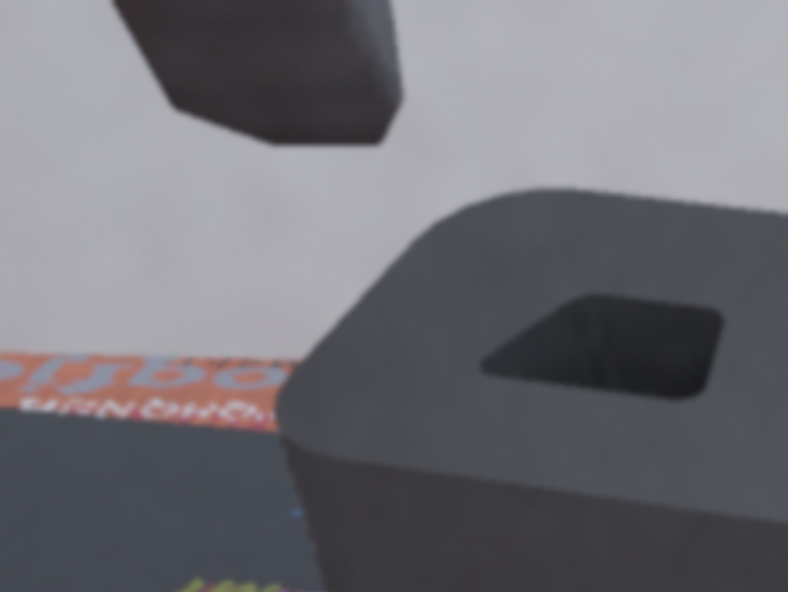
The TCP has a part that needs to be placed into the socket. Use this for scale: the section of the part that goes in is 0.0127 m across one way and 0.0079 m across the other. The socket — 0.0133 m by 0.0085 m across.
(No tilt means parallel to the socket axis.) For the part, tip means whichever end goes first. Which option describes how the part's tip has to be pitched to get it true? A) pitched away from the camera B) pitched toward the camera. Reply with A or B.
B
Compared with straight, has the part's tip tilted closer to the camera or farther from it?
Farther from the camera.
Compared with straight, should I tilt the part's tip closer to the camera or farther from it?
Closer to the camera.
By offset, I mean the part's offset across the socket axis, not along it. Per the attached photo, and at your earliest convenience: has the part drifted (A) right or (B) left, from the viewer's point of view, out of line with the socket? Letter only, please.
B
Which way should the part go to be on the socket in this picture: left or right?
right
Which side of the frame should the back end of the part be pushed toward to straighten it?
Right
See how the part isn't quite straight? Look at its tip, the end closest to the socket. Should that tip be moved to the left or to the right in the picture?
Left
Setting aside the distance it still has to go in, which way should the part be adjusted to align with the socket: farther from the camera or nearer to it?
Nearer
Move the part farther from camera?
No
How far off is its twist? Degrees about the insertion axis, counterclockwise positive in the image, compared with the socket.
+12.3
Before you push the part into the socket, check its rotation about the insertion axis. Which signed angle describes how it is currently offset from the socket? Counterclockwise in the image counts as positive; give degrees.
+12.3°
